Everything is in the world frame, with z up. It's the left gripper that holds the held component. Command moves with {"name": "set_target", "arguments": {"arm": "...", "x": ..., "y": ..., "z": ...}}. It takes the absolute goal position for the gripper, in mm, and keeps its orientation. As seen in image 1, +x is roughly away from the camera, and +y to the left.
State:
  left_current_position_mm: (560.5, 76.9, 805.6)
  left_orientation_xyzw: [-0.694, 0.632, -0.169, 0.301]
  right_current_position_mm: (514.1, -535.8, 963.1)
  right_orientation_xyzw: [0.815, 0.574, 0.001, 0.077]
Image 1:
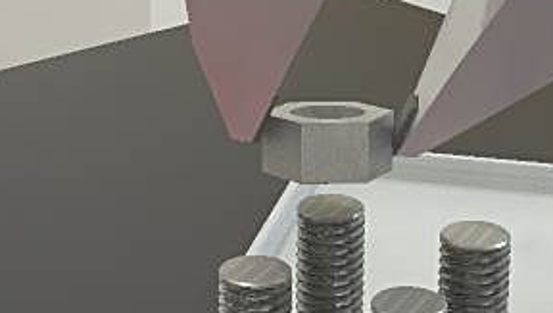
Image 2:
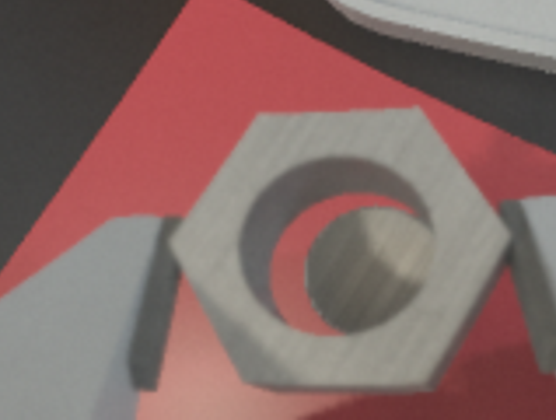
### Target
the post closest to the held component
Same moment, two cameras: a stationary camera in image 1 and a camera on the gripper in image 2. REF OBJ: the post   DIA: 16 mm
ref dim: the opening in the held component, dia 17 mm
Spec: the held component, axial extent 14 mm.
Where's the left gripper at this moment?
(560.5, 76.9, 805.6)
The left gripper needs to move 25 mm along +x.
{"name": "set_target", "arguments": {"arm": "left", "x": 585.5, "y": 76.9, "z": 805.6}}
